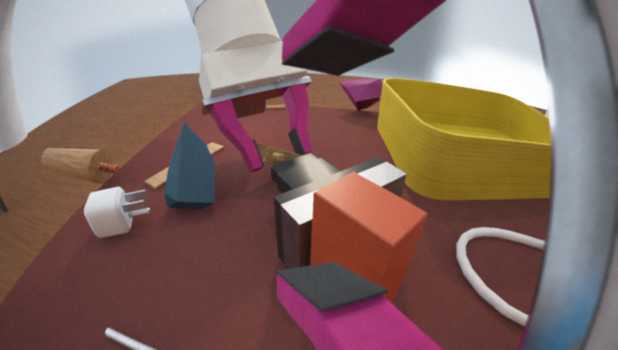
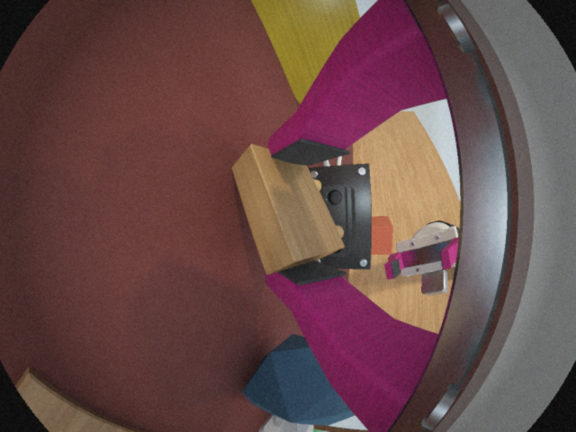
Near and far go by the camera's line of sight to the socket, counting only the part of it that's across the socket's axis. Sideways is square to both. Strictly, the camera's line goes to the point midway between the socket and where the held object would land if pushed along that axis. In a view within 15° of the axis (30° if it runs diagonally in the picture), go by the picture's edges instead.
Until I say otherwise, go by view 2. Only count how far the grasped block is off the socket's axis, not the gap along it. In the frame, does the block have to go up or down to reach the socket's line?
It has to go down in the frame.
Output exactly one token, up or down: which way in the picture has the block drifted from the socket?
up
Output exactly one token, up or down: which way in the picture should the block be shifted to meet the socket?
down
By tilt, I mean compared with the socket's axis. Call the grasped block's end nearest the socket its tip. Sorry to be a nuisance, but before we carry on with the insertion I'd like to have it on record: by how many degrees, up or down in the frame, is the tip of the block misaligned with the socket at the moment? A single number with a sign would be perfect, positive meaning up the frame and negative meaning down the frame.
-3°
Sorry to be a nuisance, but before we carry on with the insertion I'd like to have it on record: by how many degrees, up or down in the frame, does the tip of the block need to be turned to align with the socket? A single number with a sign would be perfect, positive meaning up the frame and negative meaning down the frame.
+3°
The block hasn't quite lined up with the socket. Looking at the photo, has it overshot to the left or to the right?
It has overshot to the left.
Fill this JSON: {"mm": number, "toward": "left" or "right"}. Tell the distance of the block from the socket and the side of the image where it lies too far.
{"mm": 2.4, "toward": "left"}
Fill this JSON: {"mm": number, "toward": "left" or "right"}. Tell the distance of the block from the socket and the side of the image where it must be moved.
{"mm": 2.4, "toward": "right"}
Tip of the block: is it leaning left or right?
Right.
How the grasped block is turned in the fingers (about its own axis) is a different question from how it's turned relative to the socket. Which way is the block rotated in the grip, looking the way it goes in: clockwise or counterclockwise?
counterclockwise
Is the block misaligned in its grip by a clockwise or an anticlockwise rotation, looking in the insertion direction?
Anticlockwise
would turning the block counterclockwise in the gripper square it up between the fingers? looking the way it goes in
no
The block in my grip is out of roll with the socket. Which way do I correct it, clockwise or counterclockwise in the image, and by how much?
Clockwise, by 28°.
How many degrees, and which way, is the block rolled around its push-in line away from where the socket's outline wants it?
28° counterclockwise.
